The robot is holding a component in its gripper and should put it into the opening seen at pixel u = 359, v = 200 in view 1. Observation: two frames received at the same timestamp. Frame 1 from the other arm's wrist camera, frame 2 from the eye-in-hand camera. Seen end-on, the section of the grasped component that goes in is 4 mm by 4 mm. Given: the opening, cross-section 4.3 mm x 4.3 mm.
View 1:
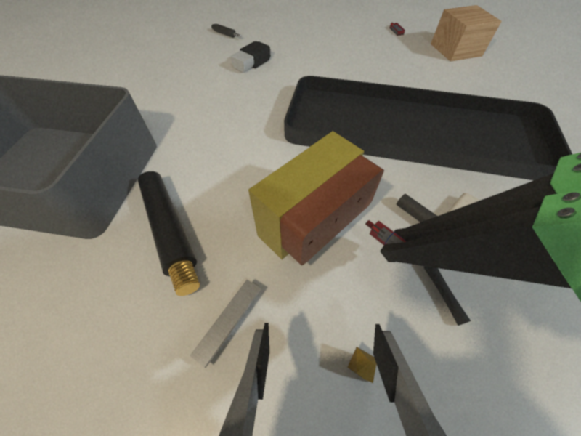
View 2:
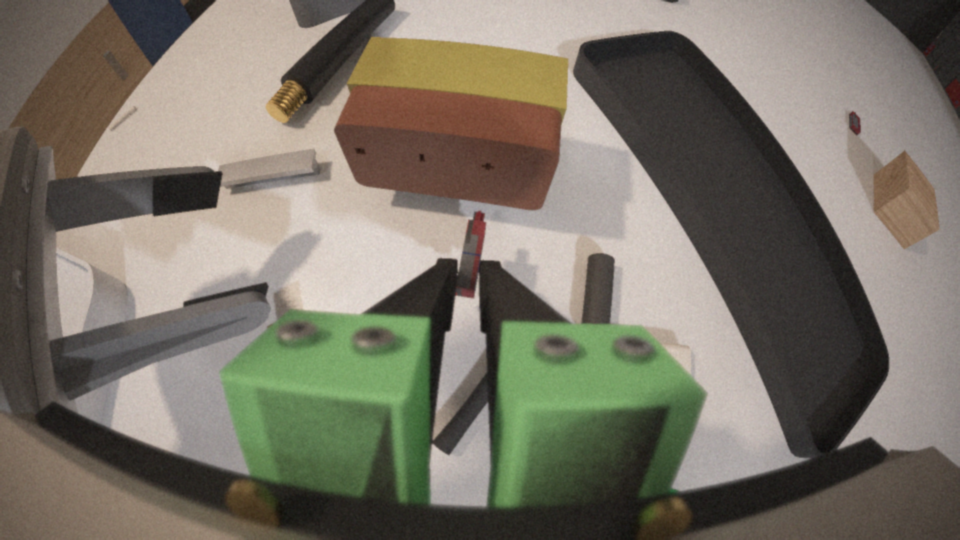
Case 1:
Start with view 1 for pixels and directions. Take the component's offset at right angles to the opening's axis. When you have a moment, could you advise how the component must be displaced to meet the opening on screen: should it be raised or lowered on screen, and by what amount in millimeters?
Raised, 8.6 mm
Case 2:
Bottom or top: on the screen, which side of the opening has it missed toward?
bottom
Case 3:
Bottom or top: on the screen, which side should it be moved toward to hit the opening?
top
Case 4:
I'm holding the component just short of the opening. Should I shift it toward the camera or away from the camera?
I should shift it toward the camera.
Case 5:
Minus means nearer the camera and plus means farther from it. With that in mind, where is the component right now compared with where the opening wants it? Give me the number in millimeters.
+11.0 mm
